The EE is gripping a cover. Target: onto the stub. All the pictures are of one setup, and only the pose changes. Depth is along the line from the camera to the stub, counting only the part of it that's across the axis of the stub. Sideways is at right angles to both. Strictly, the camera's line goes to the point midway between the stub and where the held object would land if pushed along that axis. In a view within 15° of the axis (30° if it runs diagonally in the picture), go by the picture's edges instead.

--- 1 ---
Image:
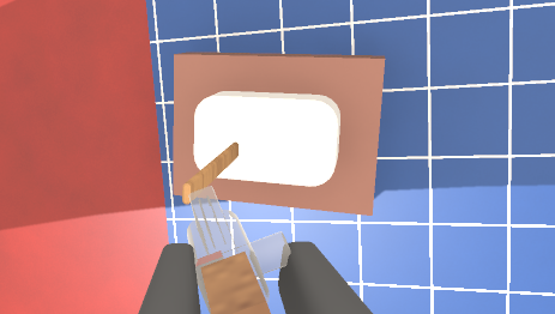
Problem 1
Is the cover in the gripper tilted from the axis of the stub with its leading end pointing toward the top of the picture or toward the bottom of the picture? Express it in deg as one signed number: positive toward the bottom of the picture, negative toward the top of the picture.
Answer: -1.2
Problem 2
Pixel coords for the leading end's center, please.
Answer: (206, 206)

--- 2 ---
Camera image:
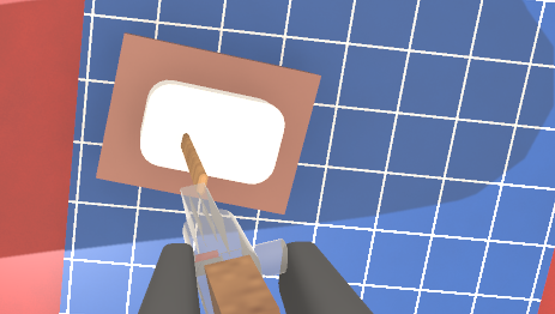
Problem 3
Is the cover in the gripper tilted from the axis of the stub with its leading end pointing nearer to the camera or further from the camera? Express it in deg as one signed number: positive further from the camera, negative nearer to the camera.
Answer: -3.9
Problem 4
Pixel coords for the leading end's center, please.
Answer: (195, 203)

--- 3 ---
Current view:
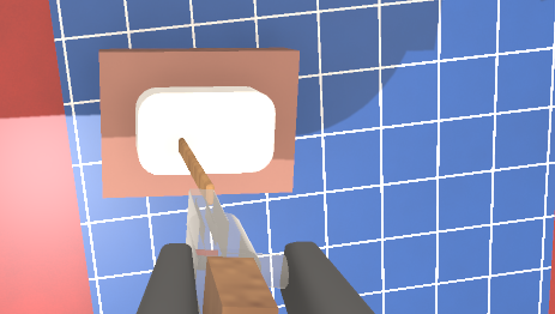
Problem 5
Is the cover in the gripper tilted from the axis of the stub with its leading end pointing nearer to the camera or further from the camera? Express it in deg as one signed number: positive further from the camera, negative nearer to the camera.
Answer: 1.5
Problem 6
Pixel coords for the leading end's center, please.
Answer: (200, 207)

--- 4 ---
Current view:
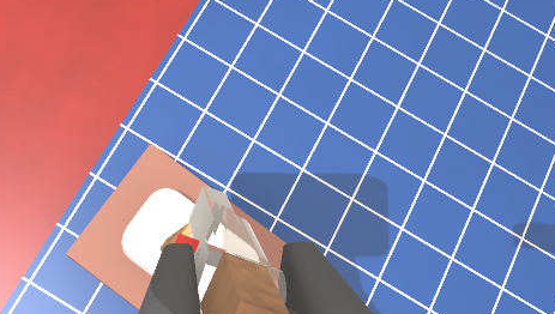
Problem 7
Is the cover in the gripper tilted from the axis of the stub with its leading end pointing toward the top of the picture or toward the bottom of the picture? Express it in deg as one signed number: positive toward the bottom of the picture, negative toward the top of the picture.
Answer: -27.0
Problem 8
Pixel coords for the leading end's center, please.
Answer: (207, 206)

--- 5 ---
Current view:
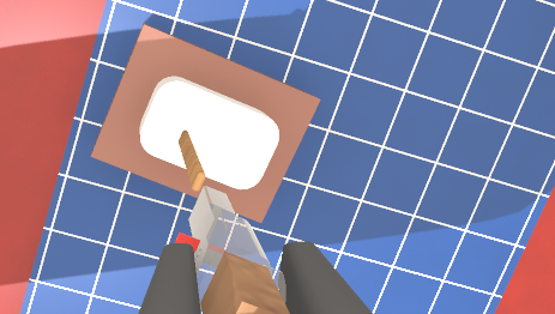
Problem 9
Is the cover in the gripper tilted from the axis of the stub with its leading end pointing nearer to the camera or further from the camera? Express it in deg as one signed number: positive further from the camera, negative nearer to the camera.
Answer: 0.2
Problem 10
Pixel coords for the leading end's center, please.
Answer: (207, 206)
